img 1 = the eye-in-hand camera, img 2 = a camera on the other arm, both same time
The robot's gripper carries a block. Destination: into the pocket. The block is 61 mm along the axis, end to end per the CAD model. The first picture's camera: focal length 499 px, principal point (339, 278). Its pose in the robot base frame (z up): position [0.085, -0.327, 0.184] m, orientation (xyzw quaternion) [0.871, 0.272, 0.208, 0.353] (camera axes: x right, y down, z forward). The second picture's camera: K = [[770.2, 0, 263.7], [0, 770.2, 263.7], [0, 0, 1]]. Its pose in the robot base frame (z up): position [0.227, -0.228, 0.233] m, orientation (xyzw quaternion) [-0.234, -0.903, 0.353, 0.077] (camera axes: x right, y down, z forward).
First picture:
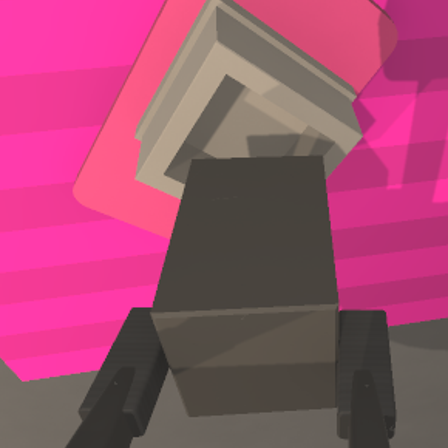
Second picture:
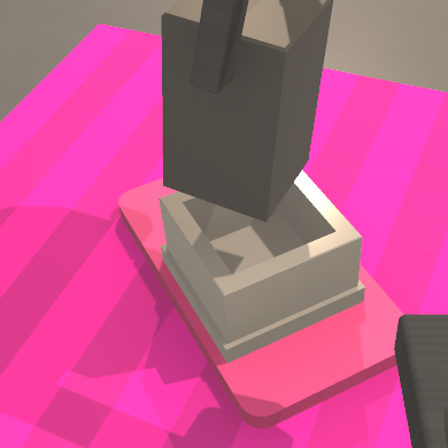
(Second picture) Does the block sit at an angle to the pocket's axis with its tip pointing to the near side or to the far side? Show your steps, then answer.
Tip at (238, 174)
50 mm back along its center line: (248, 38)
If it were straight, that would be at (229, 42)
The difference has a component of 4.4 px to the far side
At about 1.88 px/mm, that's 4.4 / 1.88 = 2.3 mm
Its rear end leans asin(2.3 / 50) = 3° that way, so its tip points to the near side
So: Near side
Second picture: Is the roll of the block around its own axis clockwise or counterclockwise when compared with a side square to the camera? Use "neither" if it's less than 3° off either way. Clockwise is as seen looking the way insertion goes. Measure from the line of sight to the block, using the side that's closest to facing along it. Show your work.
Across its tip, its midline runs from (191, 158) to (286, 191)
Square to the camera, that would run from (185, 170) to (290, 178)
So it's rolled about 22° clockwise
So: Clockwise
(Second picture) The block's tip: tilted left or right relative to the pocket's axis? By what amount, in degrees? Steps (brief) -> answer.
Tip at (238, 174)
50 mm back along its center line: (248, 38)
If it were straight, that would be at (229, 42)
The difference has a component of 19.5 px right
At about 3.46 px/mm, that's 19.5 / 3.46 = 5.6 mm
Its rear end leans asin(5.6 / 50) = 6° that way, so its tip points left
So: Left, 6°
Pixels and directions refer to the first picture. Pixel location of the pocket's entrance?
(250, 158)
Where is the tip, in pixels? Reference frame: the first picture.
(264, 209)
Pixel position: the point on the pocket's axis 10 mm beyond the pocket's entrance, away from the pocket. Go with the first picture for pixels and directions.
(251, 176)
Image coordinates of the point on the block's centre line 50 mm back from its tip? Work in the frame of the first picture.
(257, 332)
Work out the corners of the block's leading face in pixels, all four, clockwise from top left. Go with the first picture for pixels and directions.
(195, 160), (320, 156), (321, 250), (215, 255)
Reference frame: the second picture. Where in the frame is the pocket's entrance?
(257, 216)
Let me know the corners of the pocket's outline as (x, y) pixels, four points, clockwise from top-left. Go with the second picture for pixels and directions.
(182, 202), (279, 165), (336, 231), (232, 274)
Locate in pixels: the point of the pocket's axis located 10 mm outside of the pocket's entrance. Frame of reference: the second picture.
(256, 195)
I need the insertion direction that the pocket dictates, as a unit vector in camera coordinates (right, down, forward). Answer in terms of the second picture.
[0.03, 0.67, 0.74]
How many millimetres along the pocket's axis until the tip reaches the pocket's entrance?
20.1 mm
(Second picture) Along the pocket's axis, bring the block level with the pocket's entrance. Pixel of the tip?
(240, 217)
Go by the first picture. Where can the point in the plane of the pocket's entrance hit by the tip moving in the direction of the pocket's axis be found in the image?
(260, 171)
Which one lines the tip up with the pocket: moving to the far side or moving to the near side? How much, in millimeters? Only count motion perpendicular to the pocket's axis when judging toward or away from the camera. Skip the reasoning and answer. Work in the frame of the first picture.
Near side, 5.2 mm
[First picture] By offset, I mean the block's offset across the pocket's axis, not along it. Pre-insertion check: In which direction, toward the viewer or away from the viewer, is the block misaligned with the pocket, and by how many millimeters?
Away from the viewer, 5.2 mm
